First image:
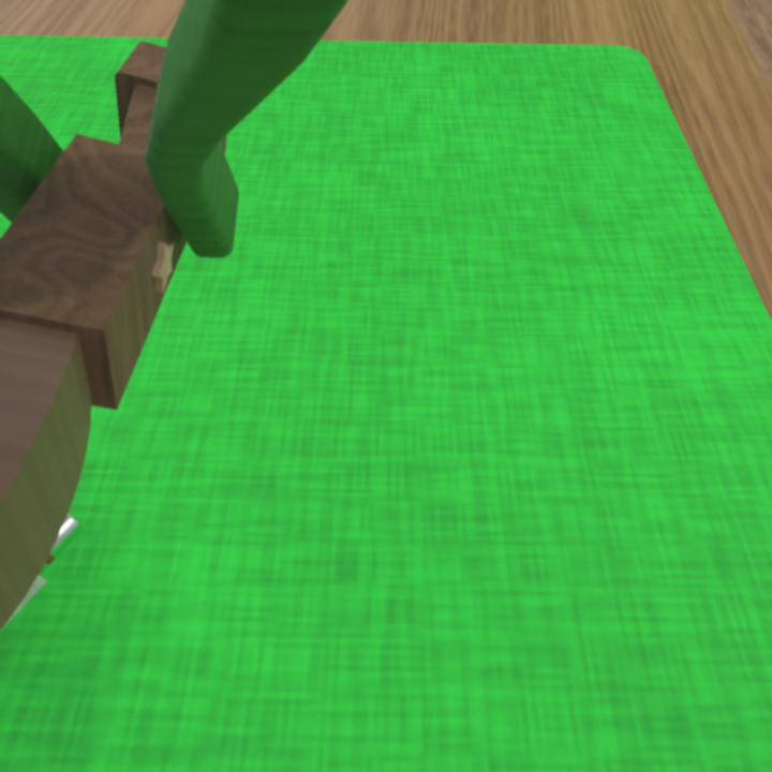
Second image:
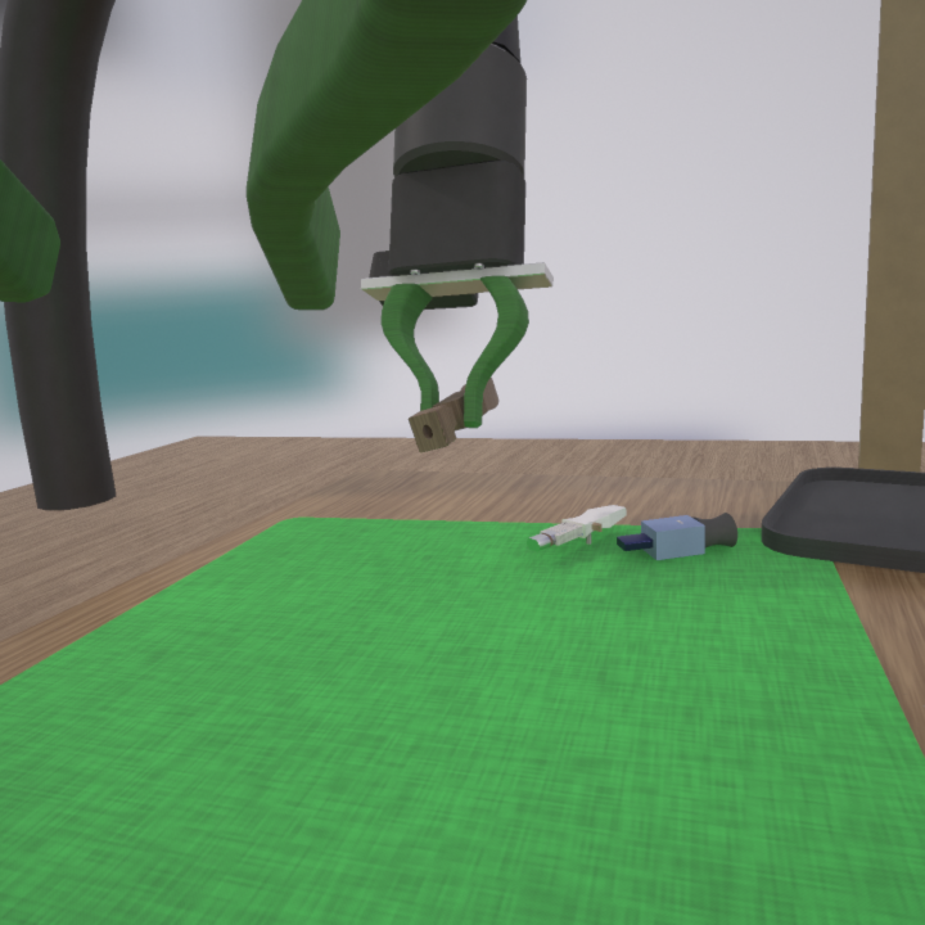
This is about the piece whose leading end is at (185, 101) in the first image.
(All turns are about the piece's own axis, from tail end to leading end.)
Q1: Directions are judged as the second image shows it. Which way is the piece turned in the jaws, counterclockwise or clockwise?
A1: Counterclockwise
